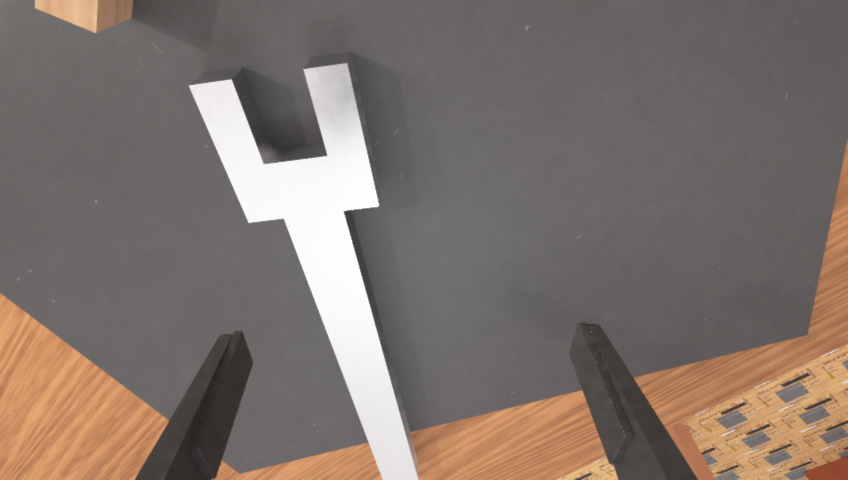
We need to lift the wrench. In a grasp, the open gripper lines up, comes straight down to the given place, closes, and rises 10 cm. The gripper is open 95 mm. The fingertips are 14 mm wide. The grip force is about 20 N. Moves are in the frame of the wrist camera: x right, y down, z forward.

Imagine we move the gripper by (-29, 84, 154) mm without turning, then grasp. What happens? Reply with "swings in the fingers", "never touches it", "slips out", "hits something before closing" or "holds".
swings in the fingers

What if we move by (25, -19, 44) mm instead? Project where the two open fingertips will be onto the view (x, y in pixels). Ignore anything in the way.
(357, 271) and (599, 265)

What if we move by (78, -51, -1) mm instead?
(519, 171) and (840, 166)

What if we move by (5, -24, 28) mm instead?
(293, 259) and (561, 253)

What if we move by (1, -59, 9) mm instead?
(264, 150) and (567, 146)

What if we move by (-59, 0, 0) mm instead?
(46, 346) and (374, 337)

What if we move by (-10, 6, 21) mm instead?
(242, 350) and (523, 342)

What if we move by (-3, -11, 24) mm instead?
(266, 298) and (540, 291)
